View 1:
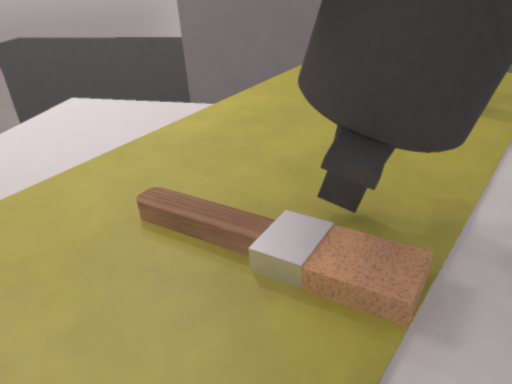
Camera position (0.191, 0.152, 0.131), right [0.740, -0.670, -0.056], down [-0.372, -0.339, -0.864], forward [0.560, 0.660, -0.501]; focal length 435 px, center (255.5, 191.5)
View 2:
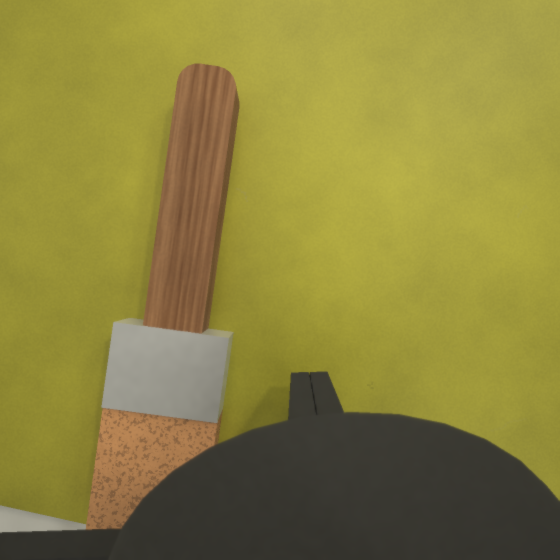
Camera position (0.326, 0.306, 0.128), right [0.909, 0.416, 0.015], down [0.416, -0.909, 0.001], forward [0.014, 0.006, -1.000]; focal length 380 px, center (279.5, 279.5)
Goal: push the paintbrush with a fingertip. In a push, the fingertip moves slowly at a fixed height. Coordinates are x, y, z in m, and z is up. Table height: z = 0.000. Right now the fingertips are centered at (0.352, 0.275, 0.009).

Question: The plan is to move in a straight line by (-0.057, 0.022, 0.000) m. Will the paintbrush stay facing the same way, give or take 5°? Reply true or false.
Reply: false
